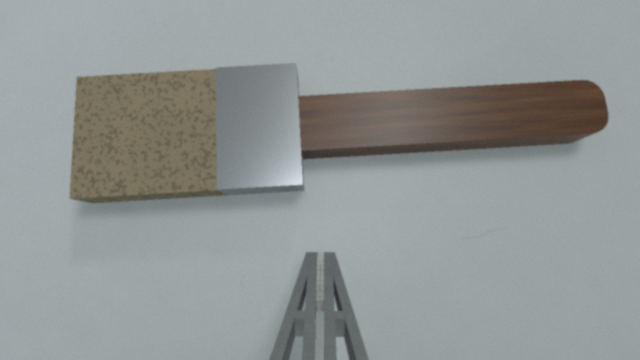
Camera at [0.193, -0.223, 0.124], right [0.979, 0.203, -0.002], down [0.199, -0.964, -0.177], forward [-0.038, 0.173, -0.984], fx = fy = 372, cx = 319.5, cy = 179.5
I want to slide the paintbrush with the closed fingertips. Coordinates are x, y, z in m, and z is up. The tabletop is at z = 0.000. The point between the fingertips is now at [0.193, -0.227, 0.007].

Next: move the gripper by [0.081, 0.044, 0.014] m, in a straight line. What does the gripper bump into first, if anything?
Nothing
